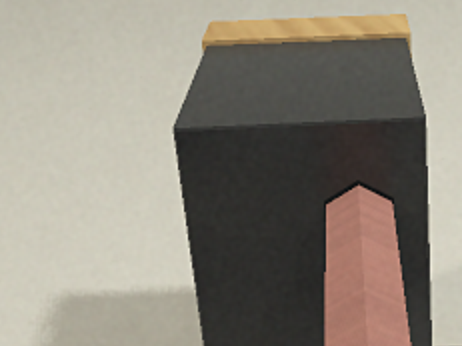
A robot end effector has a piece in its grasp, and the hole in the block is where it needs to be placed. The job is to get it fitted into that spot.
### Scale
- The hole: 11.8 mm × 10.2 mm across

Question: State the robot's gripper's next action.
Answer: It's lined up and straight, so push it straight in.
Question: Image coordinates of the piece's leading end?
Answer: (360, 221)
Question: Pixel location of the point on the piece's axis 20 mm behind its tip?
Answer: (363, 278)
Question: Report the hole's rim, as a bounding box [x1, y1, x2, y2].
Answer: [324, 182, 395, 253]
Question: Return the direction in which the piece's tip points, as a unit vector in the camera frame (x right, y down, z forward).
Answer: [-0.08, -0.49, 0.87]
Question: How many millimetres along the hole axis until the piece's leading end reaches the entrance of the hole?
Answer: 1 mm
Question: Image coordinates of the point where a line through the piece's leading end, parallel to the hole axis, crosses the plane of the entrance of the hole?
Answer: (360, 218)
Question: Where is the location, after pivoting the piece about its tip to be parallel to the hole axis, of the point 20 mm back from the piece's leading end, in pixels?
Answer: (363, 278)
